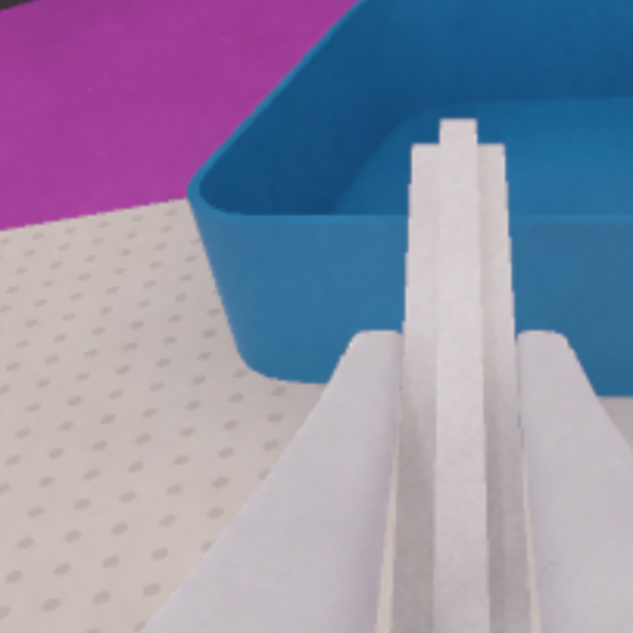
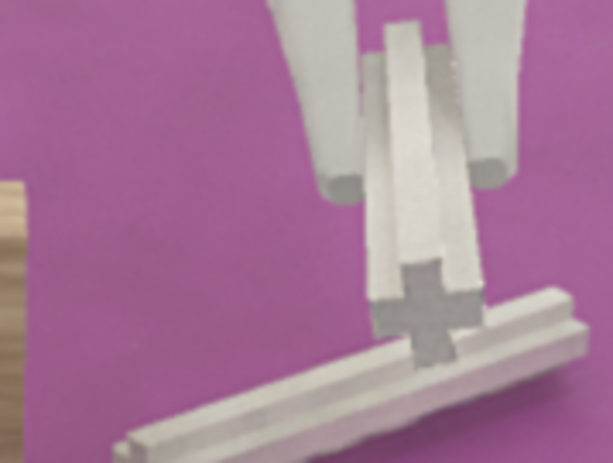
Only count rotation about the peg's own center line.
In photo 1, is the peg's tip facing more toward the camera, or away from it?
away
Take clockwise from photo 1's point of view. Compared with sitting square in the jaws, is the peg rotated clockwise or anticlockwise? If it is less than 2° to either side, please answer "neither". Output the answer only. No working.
neither
